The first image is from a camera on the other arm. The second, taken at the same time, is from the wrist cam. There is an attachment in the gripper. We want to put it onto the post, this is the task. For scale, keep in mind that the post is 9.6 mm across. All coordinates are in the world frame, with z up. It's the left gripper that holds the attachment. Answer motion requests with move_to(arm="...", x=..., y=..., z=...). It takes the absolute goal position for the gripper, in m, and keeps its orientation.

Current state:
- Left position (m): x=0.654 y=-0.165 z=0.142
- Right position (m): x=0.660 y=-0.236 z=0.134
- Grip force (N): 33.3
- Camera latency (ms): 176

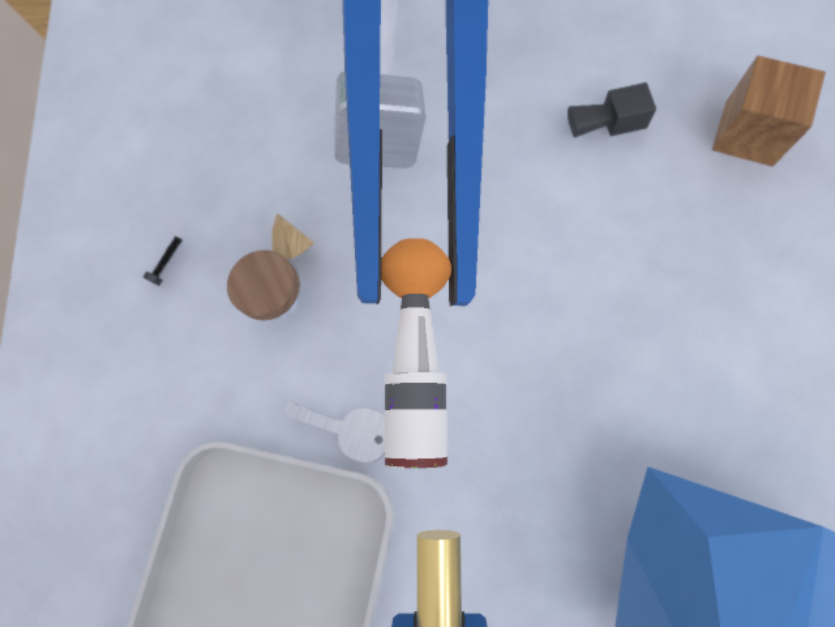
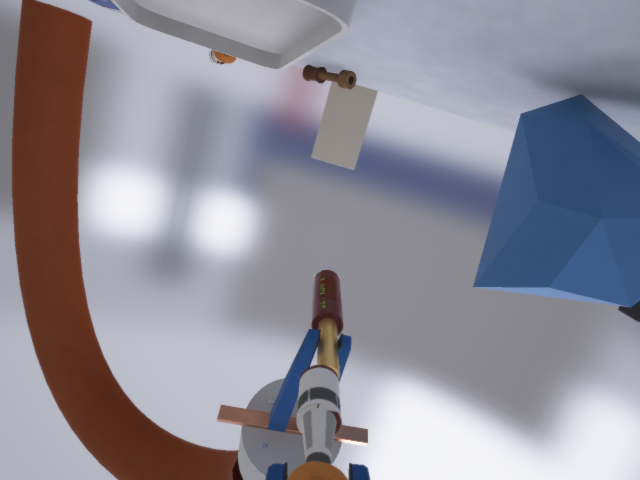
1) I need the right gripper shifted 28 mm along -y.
move_to(arm="right", x=0.660, y=-0.264, z=0.134)
